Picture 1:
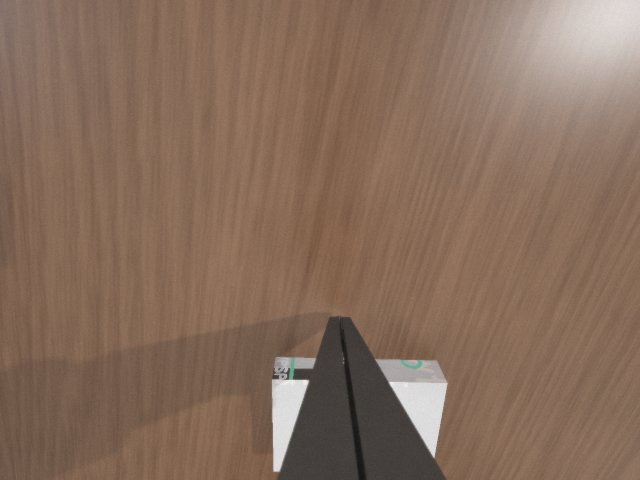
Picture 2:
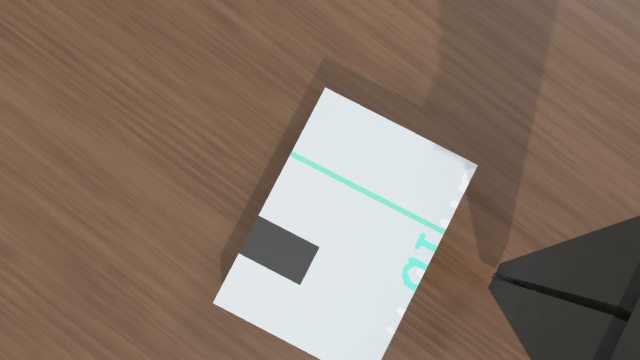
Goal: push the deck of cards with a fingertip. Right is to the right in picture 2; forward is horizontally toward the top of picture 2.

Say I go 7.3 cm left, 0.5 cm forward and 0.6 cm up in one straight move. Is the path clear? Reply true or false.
false
